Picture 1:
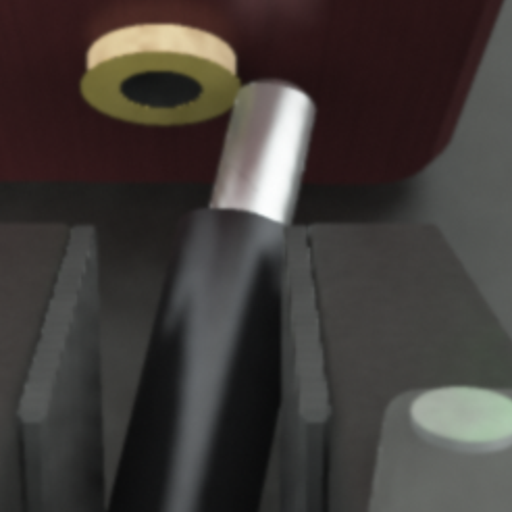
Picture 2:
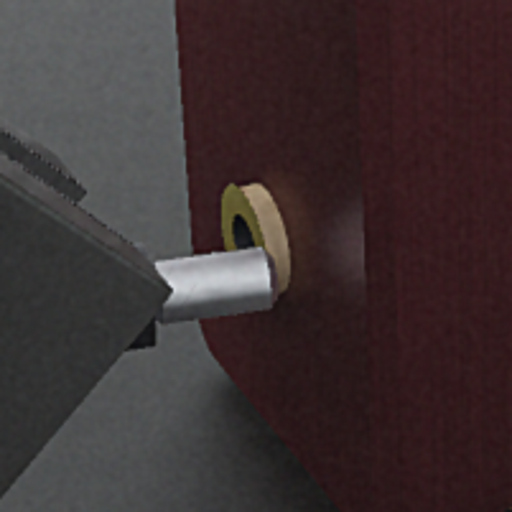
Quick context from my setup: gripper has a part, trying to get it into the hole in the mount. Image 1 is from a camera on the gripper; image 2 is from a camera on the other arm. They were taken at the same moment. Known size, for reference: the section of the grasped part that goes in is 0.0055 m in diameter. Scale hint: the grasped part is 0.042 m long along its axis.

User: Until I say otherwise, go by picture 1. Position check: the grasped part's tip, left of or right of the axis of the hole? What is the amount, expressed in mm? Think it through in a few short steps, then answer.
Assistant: Tip at (278, 93), hole at (161, 89)
Gap along the axis ≈ 0.6 mm
Pushed straight in, it lands at (278, 85)
Its miss has a component of 116.8 px right
Scale that way ≈ 14.39 px/mm
Offset = 116.8 / 14.39 = 8.1 mm
Final answer: 8.1 mm right
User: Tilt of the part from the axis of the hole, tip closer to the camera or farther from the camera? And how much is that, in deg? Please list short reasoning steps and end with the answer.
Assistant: If it were straight, the part would be seen about 63° from end-on
It's seen about 63° from end-on
Its back end leans 63 - 63 = 0°
Final answer: 0°
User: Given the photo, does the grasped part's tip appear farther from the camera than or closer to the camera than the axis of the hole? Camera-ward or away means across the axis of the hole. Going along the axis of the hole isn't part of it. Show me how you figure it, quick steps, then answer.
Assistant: Picture 1: tip at (278, 93), hole at (161, 89)
Picture 2: tip at (274, 276), hole at (244, 244)
Let g be the gap along the axis, d the offset away from picture 1's camera, and s the offset to the right in picture 1
s ≈ 8.1 mm
In picture 1 it looks 0.0 mm out along the axis: 0.89 g + 0.45 d - 0.02 s = 0.0
In picture 2 it looks 3.4 mm across the axis (down is positive): 0.87 d + 0.49 s = 3.4
Solving: g = 0.5 mm, d = -0.7 mm
Final answer: closer
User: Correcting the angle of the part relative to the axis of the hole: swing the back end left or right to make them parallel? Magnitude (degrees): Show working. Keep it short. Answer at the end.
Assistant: Tip at (278, 93)
20 mm back along its center line: (215, 366)
If it were straight, that would be at (281, 374)
The difference has a component of 65.9 px left
At about 15.74 px/mm, that's 65.9 / 15.74 = 4.2 mm
Its back end leans asin(4.2 / 20) = 12° that way, so its tip points right
Final answer: 12° right
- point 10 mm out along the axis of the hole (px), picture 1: (157, 222)
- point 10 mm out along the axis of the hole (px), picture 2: (140, 270)
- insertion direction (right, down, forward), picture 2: [0.85, -0.20, 0.48]
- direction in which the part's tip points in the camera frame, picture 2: [0.94, -0.12, 0.31]
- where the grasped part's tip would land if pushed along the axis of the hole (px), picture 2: (280, 275)
